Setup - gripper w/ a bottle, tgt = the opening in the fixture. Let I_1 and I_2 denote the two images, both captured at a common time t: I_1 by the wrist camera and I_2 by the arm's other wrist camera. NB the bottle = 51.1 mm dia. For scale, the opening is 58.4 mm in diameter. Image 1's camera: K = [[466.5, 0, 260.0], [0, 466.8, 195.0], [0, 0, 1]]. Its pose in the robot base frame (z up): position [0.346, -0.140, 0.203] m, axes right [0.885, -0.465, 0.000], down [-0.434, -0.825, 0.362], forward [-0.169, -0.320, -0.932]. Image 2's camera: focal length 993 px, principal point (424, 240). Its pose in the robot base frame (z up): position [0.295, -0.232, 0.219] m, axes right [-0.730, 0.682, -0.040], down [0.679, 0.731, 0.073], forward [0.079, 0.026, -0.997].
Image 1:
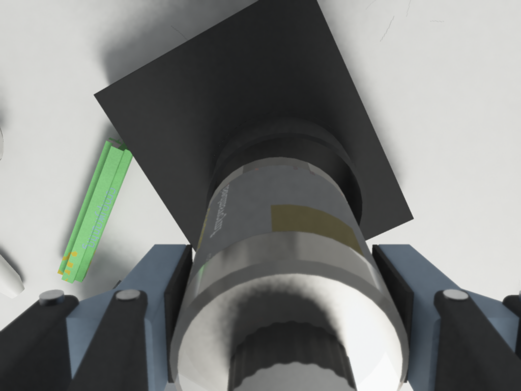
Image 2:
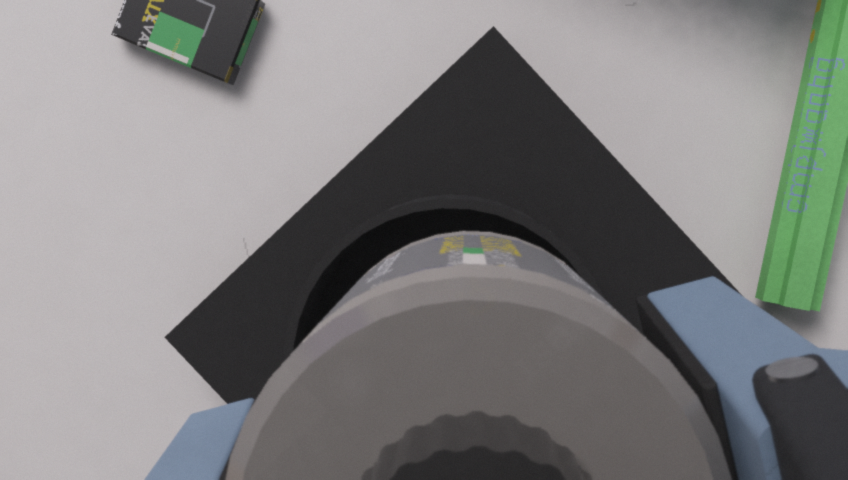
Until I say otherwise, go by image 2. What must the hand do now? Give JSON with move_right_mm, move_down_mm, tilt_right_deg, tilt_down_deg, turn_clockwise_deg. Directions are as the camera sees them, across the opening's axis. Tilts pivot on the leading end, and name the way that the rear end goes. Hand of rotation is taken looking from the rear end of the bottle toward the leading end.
{"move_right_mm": -3.7, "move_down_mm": 0.4, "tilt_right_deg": 0, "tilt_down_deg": 0, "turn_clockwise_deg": 0}
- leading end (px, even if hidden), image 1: (277, 224)
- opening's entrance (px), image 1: (286, 211)
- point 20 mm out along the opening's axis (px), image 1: (289, 234)
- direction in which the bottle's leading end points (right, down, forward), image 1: [0.00, -0.36, 0.93]
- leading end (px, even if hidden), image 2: (470, 379)
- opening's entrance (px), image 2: (450, 366)
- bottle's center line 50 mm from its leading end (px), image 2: (473, 467)
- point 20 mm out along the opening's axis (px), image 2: (448, 390)
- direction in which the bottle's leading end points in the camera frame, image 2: [0.04, -0.07, 1.00]
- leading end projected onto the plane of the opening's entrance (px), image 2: (470, 364)
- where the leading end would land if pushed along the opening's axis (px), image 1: (276, 210)
